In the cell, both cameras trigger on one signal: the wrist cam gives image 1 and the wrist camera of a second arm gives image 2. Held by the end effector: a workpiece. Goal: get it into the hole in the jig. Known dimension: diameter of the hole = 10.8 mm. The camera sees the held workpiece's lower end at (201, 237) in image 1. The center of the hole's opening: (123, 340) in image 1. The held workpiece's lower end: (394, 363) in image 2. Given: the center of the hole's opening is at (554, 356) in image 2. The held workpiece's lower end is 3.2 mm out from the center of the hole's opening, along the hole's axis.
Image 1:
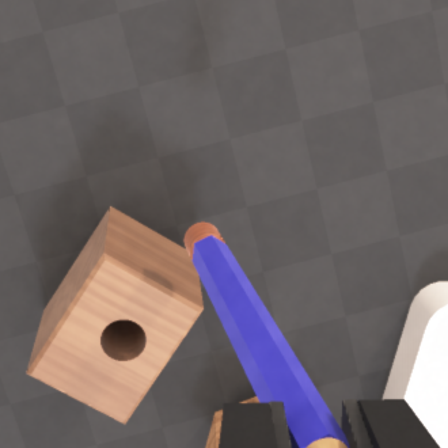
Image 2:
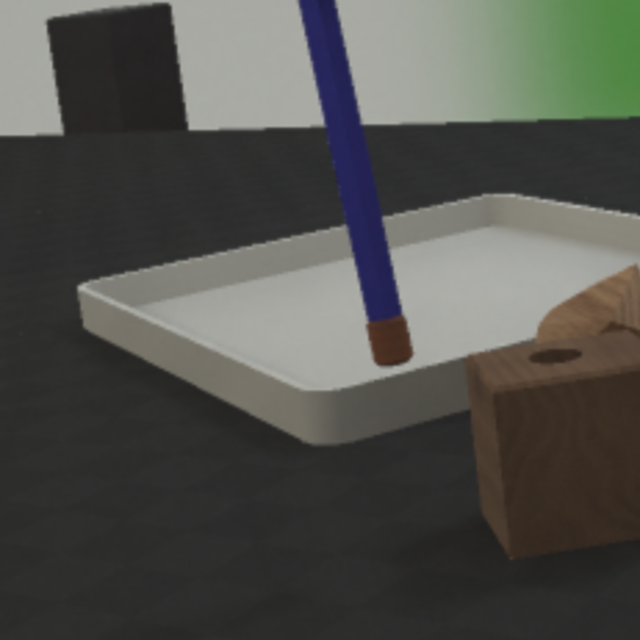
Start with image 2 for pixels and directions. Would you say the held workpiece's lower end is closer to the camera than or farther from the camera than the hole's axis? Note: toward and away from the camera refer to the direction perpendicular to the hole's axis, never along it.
closer

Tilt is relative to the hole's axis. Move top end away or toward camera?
toward

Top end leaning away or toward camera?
away
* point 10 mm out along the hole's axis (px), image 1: (122, 361)
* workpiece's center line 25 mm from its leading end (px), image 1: (224, 280)
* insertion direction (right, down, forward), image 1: [-0.07, -0.25, 0.97]
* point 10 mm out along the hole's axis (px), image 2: (549, 307)
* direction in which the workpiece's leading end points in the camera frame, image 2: [0.21, 0.97, 0.10]
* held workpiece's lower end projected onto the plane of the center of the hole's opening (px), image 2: (396, 378)
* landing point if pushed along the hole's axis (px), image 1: (200, 232)

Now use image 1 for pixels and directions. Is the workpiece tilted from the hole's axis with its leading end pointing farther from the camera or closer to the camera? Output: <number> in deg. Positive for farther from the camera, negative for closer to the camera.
1

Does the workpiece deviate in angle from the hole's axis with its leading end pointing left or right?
left

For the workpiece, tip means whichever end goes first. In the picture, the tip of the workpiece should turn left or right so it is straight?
right
